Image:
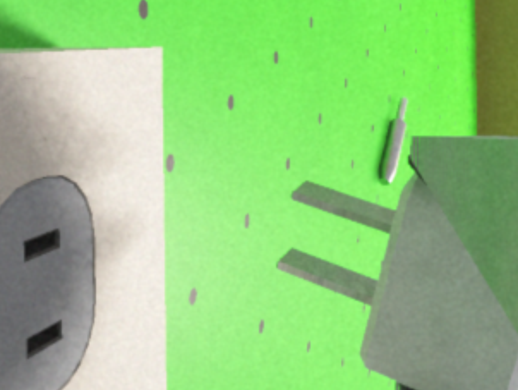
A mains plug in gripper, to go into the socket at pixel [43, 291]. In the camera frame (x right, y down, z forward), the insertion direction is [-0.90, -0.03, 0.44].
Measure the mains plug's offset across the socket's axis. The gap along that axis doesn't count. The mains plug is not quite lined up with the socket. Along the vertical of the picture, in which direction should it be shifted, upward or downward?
Downward
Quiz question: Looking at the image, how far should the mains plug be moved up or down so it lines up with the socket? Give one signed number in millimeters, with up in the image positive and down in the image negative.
-14.4 mm
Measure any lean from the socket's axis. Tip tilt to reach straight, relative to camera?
4° away from the camera.
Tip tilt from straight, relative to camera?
4° toward the camera.
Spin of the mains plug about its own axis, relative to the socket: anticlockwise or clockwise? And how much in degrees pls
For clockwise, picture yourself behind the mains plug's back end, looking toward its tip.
anticlockwise, 7 degrees
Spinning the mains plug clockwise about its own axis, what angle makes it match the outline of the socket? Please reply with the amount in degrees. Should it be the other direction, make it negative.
7
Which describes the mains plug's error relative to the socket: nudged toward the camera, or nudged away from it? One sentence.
It's nudged away from the camera.
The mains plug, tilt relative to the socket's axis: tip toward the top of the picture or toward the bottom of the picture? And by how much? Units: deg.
up, 13 degrees
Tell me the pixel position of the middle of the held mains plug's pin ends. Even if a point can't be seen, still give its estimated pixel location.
x=289, y=223
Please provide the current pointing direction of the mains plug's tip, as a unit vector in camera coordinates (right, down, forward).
[-0.87, -0.27, 0.41]
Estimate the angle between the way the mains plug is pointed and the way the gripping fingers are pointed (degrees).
63 degrees
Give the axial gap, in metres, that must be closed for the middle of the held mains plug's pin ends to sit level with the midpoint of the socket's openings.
0.0199 m
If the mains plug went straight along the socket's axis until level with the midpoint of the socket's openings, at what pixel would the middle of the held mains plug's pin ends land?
x=183, y=212
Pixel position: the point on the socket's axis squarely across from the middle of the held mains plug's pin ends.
x=177, y=315
